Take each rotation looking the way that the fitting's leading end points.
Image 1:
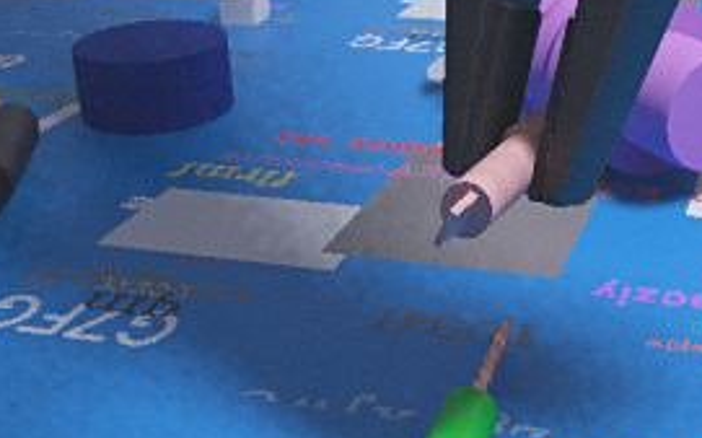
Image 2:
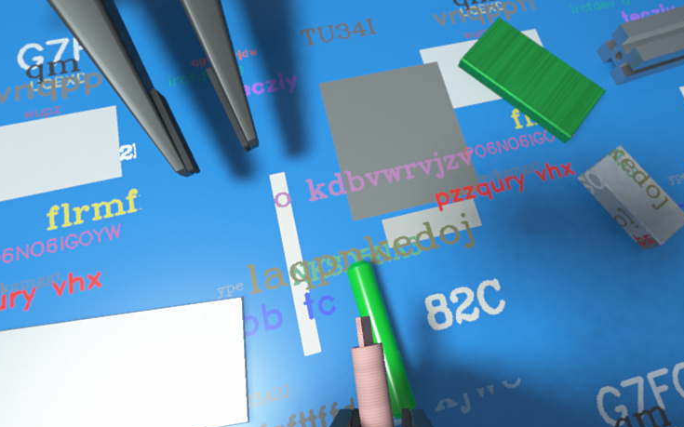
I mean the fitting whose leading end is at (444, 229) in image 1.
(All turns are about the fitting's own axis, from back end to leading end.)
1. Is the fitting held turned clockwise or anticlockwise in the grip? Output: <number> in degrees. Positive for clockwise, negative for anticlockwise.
-22
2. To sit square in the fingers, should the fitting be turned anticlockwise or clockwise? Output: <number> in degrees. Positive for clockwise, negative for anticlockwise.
22
